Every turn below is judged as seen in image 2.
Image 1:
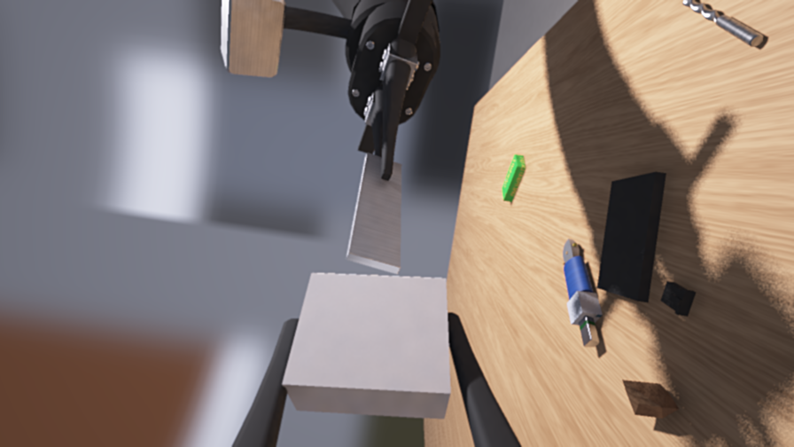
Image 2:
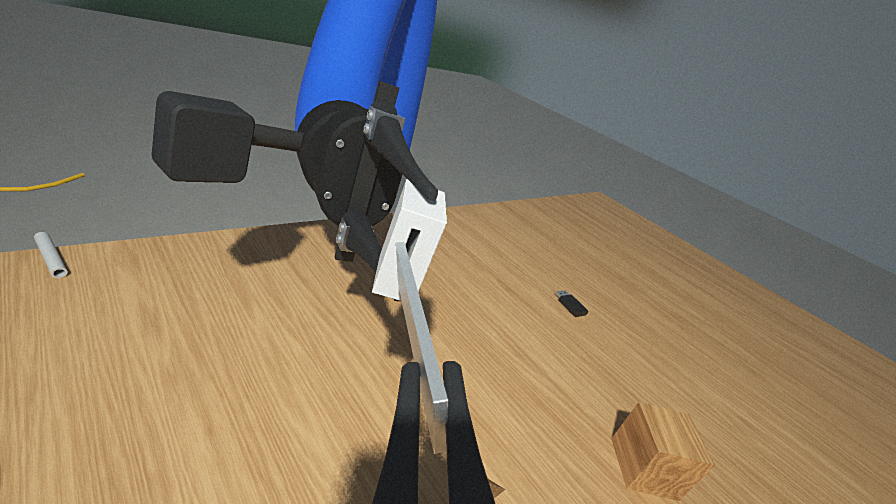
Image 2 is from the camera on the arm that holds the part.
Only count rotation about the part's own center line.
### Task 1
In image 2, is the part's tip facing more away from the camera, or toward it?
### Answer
away
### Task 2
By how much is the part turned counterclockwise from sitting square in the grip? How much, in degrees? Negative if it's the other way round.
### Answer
0
